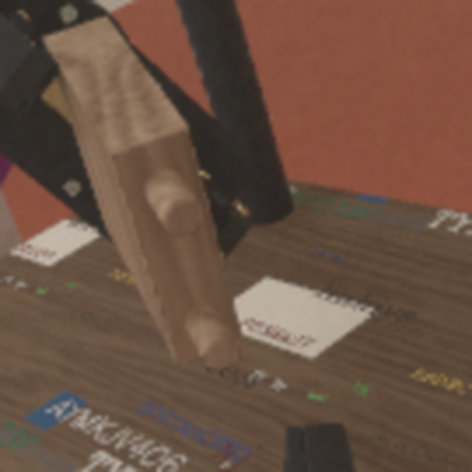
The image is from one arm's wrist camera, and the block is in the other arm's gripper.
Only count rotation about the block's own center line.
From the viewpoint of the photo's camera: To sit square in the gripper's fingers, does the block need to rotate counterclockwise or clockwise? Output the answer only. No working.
counterclockwise
